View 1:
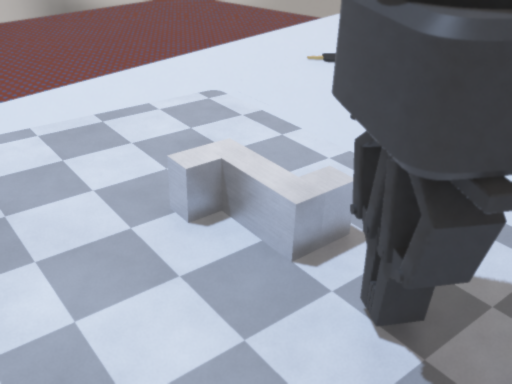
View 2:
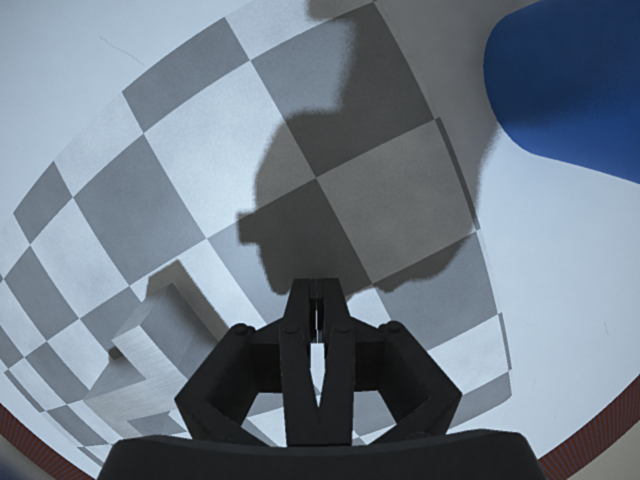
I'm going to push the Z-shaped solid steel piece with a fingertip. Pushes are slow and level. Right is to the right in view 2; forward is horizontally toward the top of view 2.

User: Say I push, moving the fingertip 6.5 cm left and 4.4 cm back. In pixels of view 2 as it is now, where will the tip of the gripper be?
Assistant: [190, 370]

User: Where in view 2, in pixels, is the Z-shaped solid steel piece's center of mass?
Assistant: [147, 378]

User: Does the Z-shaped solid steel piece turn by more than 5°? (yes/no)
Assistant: yes

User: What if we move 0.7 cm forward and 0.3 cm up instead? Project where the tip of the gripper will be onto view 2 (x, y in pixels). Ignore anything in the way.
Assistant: [316, 290]

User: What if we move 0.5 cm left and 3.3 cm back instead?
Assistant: [306, 361]
